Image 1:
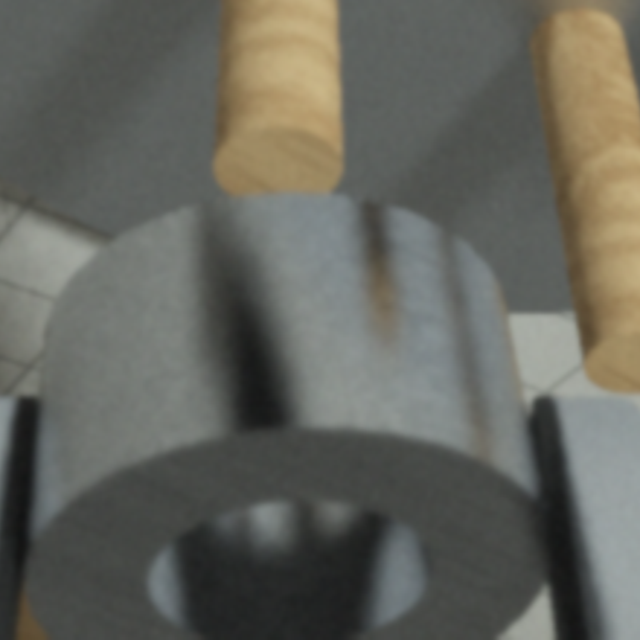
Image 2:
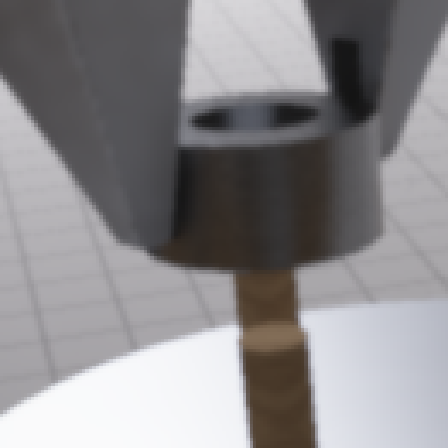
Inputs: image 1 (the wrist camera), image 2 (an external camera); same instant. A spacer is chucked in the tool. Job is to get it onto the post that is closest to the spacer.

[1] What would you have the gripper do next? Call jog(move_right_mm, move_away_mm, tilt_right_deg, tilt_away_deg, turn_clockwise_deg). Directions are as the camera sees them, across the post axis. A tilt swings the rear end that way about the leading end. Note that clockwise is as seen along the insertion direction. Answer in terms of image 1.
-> jog(0.0, -0.5, -3, 2, 0)
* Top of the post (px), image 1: (278, 168)
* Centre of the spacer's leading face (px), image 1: (276, 342)
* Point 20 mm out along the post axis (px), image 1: (277, 374)
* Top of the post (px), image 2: (272, 337)
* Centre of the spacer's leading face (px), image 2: (264, 237)
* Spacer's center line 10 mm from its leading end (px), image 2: (259, 174)
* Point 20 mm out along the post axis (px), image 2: (260, 218)
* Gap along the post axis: 16.9 mm
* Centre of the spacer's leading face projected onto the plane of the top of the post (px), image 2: (274, 337)
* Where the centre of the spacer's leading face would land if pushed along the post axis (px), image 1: (277, 171)
